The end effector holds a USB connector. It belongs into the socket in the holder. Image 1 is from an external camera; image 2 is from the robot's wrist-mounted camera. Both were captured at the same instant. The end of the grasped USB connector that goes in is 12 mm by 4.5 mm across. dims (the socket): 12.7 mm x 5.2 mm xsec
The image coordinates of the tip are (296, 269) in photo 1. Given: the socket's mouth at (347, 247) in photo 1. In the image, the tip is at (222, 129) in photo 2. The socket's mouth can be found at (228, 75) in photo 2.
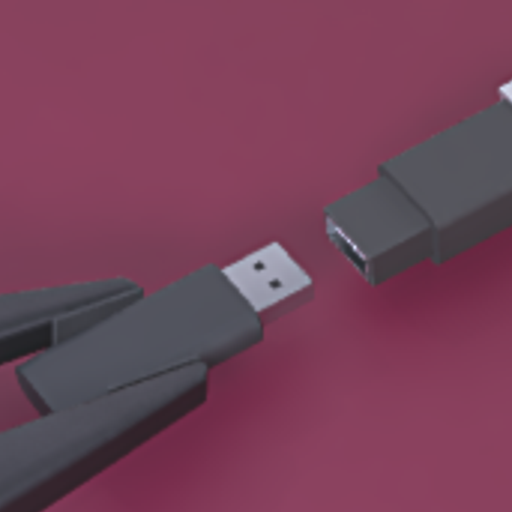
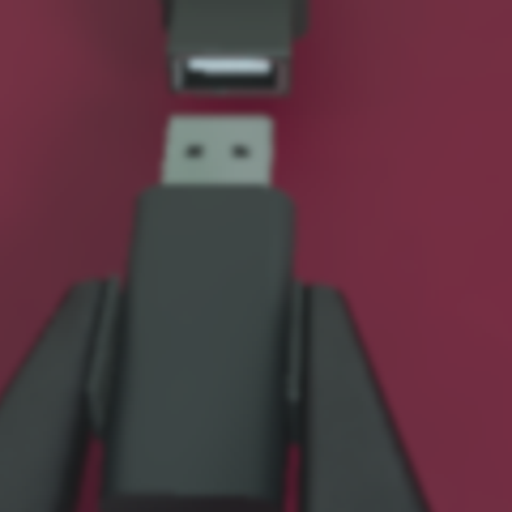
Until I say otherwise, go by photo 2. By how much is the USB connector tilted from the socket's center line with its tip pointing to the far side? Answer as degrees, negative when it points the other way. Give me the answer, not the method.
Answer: 0
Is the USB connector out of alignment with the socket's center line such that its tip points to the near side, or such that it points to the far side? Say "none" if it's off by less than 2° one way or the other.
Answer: none
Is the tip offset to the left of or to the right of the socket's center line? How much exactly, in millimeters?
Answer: 0.2 mm left
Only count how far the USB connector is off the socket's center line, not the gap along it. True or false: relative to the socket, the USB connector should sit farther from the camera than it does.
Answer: True
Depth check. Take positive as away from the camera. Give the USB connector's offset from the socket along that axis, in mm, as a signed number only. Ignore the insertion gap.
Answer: -1.1
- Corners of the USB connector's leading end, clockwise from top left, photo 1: (276, 240), (313, 281), (315, 299), (279, 258)
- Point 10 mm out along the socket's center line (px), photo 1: (299, 273)
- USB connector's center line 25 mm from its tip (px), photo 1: (174, 334)
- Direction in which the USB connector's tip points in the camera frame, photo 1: [0.82, -0.51, 0.25]
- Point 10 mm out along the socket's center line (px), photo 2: (223, 133)
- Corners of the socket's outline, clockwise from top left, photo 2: (176, 58), (280, 60), (280, 91), (178, 89)
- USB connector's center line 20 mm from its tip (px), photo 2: (211, 260)
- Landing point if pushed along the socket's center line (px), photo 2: (227, 68)
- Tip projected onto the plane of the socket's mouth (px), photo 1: (346, 242)
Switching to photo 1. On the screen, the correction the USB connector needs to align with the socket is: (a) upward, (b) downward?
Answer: (b) downward
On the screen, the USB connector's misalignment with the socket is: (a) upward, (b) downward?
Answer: (a) upward
